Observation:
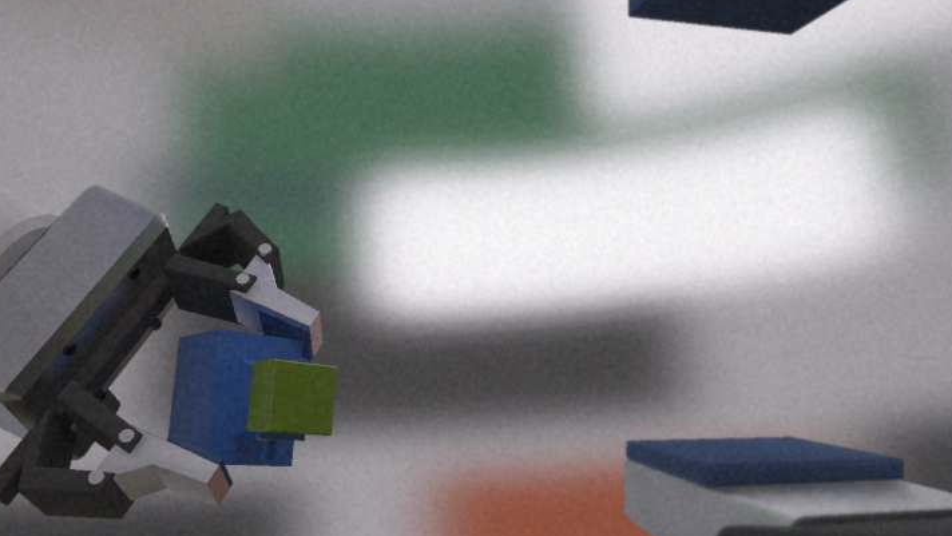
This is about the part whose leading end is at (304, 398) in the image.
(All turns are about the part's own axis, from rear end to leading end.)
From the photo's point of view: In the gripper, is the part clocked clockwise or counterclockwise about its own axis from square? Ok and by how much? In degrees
31° counterclockwise

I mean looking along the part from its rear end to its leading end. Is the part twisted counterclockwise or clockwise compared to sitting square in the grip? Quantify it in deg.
31° clockwise
